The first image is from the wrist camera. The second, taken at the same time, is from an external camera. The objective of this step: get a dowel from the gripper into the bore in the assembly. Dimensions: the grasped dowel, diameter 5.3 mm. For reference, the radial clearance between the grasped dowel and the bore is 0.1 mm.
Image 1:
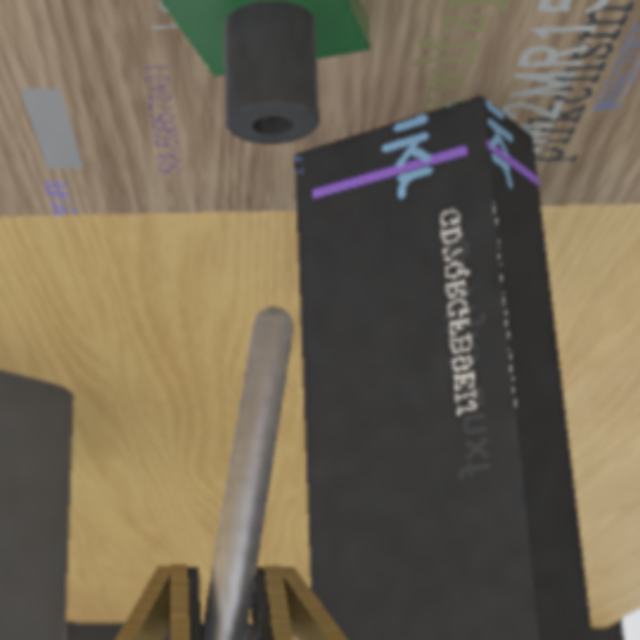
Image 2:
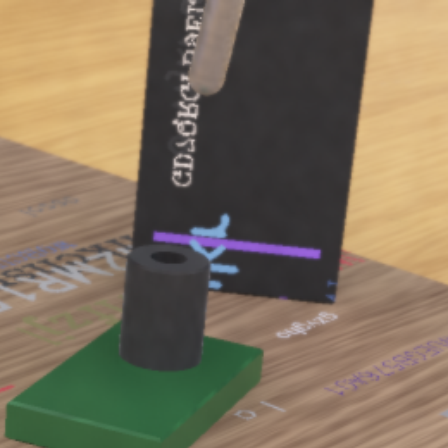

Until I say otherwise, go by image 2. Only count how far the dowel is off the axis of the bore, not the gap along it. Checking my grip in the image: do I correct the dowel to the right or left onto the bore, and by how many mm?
Left, 3 mm

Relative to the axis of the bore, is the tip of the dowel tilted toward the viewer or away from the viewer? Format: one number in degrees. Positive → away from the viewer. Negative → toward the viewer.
6

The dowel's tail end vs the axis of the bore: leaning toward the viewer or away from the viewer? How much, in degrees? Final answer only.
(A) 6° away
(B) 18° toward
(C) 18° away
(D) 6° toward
D

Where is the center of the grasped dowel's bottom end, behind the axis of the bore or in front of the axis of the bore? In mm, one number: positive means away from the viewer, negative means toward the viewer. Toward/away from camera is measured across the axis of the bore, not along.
3

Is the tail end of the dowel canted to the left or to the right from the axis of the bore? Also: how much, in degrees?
Right, 8°

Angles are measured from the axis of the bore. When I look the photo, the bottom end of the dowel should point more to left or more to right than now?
right

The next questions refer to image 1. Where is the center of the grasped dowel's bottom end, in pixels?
(276, 307)

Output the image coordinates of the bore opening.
(272, 125)

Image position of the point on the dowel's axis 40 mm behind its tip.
(225, 623)

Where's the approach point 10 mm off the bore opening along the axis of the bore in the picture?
(274, 193)

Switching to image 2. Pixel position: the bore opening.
(169, 257)

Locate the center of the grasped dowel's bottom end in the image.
(202, 93)

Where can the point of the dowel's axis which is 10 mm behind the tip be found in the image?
(218, 29)

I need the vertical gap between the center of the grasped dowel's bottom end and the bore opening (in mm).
25 mm

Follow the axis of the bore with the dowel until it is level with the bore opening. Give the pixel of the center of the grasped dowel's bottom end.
(186, 252)

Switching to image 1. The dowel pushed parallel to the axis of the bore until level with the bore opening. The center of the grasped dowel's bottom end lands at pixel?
(271, 138)

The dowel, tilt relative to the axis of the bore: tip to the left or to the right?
Right

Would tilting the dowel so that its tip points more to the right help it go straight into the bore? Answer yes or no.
no
